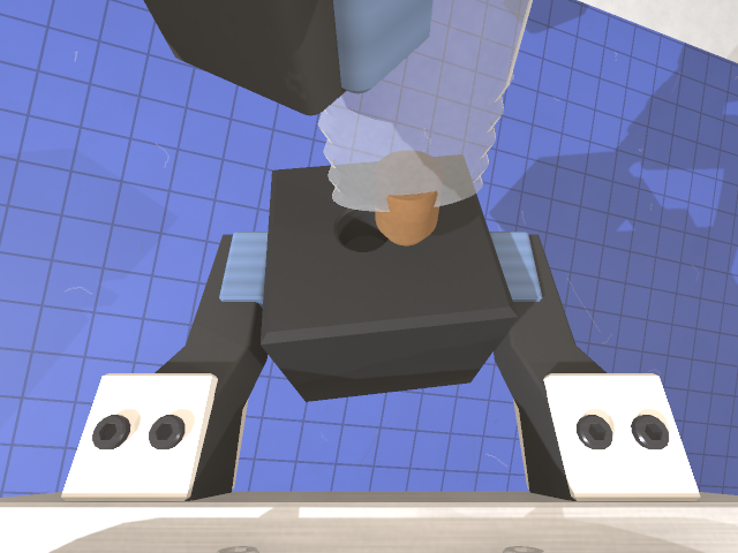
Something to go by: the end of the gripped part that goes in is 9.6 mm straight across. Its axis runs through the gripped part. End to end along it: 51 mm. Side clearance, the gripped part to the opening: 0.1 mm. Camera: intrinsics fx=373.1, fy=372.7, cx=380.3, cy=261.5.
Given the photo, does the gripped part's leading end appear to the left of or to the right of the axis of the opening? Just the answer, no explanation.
Right
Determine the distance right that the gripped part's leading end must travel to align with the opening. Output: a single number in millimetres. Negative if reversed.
-7.1
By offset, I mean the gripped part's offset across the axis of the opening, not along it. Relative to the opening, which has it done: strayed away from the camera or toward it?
toward
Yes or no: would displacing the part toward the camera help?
No
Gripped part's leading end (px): (405, 228)
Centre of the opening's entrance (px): (363, 227)
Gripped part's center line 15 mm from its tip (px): (409, 155)
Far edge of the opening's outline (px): (364, 206)
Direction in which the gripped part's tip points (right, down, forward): [0.02, 0.55, 0.84]
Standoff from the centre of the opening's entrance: 4.9 mm
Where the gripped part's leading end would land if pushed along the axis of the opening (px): (404, 246)
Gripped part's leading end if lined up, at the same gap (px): (362, 209)
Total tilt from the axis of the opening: 0.8 degrees
